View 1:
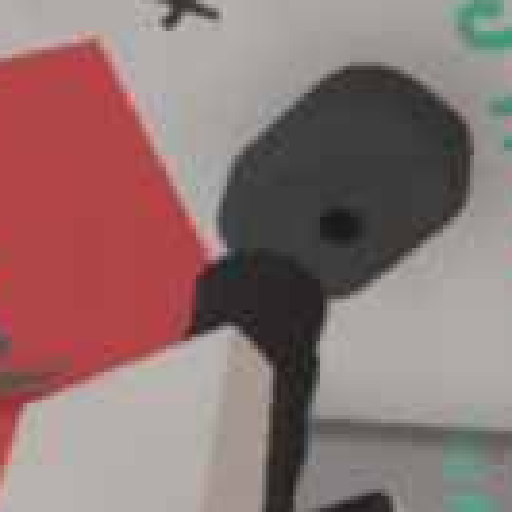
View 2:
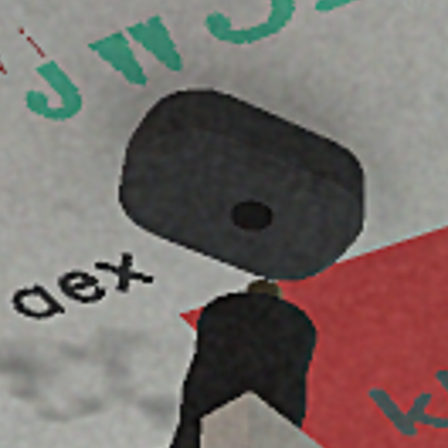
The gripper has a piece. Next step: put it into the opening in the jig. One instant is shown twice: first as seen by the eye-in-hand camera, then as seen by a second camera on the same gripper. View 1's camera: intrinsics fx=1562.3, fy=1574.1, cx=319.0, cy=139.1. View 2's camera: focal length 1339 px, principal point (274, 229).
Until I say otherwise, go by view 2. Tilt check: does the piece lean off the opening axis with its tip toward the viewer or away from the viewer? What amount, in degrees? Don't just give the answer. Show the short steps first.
Tip at (264, 291)
10 mm back along its center line: (249, 370)
If it were straight, that would be at (259, 372)
The difference has a component of 0.9 px toward the viewer
At about 6.31 px/mm, that's 0.9 / 6.31 = 0.1 mm
Its tail end leans asin(0.1 / 10) = 1° that way, so its tip points away from the viewer
=> away, 1°
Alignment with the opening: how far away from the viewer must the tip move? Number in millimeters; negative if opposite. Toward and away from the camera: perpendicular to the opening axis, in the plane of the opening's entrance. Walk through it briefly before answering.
View 2: tip at (264, 291), opening at (251, 216)
View 1: tip at (268, 265), opening at (340, 227)
Let g be the gap along the axis, d the offset away from view 2's camera, and s the offset to the right in view 2
s ≈ 1.9 mm
In view 2 it looks 7.4 mm out along the axis: 0.73 g + 0.68 d - 0.01 s = 7.4
In view 1 it looks -5.6 mm across the axis (right is positive): -0.99 d - 0.1 s = -5.6
Solving: g = 5.1 mm, d = 5.5 mm
=> -5.5
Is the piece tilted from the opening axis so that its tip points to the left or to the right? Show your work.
Tip at (264, 291)
10 mm back along its center line: (249, 370)
If it were straight, that would be at (259, 372)
The difference has a component of 9.5 px to the left
At about 10.62 px/mm, that's 9.5 / 10.62 = 0.9 mm
Its tail end leans asin(0.9 / 10) = 5° that way, so its tip points to the right
=> right
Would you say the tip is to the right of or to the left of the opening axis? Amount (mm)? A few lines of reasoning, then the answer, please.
Tip at (264, 291), opening at (251, 216)
Gap along the axis ≈ 5.1 mm
Pushed straight in, it lands at (267, 253)
Its miss has a component of 18.5 px to the right
Scale that way ≈ 9.97 px/mm
Offset = 18.5 / 9.97 = 1.9 mm
=> right, 1.9 mm
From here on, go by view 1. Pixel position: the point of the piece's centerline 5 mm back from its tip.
(260, 302)
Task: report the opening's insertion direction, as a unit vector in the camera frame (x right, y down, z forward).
[0.14, -0.63, 0.76]
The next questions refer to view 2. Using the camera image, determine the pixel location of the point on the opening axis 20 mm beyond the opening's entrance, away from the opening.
(238, 378)
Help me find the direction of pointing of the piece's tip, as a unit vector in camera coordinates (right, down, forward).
[0.14, -0.71, 0.69]
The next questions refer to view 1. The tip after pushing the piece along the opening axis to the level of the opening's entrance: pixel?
(277, 226)
